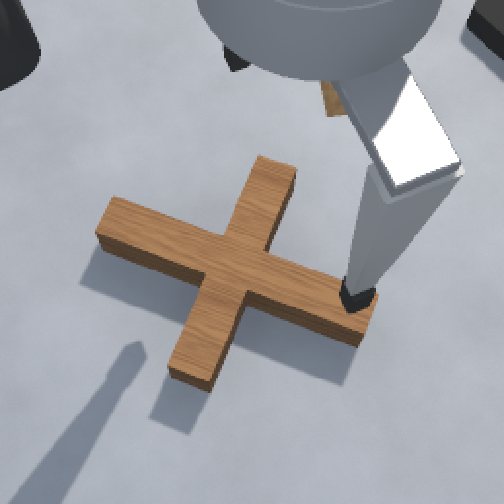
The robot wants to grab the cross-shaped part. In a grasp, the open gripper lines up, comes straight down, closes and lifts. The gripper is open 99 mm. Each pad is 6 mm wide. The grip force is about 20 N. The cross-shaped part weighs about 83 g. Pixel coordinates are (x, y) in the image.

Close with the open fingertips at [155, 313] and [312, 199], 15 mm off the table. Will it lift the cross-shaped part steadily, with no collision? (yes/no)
yes
